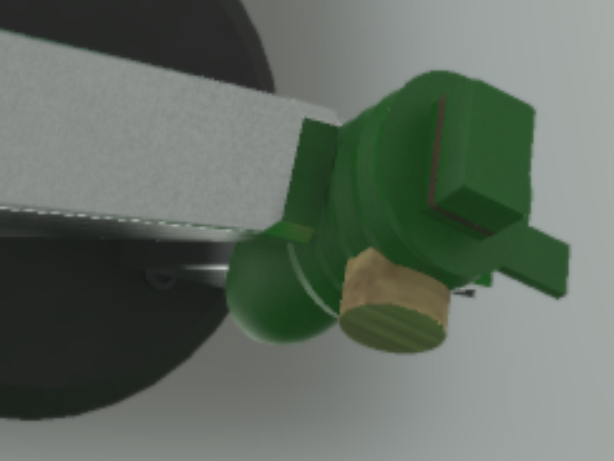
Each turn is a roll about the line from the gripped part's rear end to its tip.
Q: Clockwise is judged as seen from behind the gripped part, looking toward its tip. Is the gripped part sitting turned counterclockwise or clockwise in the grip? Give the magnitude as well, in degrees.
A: 11° counterclockwise
